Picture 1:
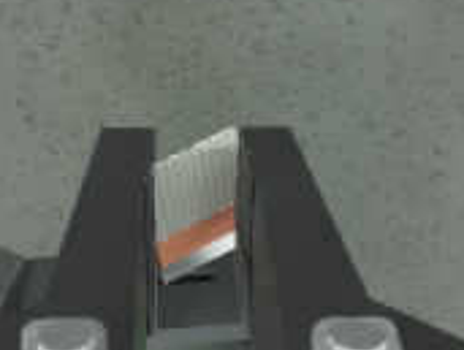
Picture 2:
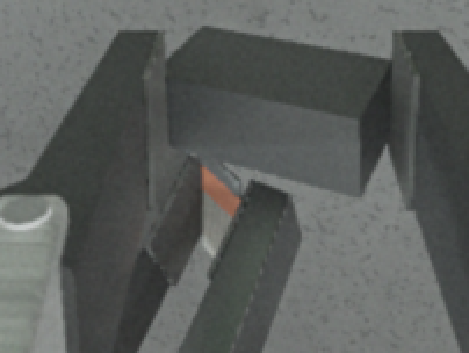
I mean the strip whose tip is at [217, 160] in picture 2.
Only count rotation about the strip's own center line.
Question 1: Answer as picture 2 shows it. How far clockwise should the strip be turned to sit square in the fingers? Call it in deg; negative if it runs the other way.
-27.3
